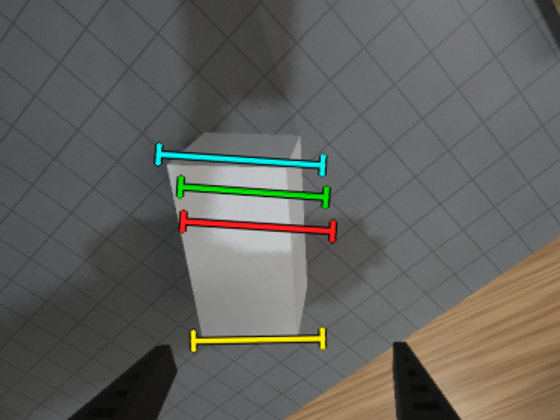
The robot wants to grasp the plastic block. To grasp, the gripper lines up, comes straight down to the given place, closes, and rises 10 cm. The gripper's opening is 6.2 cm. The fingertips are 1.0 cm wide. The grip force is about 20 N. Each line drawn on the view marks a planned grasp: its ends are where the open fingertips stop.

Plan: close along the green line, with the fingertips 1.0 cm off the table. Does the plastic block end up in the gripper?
Yes.
